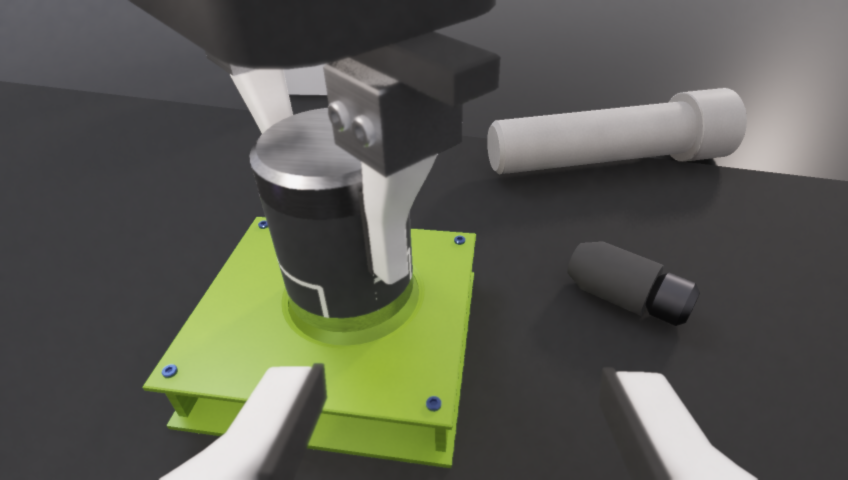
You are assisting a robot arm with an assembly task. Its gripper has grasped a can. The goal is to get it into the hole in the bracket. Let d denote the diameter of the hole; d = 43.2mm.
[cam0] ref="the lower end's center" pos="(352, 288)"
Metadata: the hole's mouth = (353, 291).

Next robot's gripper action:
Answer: It's lined up and straight, so push it straight in.
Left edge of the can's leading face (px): (296, 297)
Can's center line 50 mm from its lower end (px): (330, 154)
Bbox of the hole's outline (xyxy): [287, 249, 418, 343]
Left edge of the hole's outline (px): (287, 303)
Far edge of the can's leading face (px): (346, 252)
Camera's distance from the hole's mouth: 17.2 cm
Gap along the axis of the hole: 3 mm
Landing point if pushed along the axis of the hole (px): (353, 293)
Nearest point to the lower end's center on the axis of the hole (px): (352, 286)
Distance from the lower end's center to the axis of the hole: 1 mm
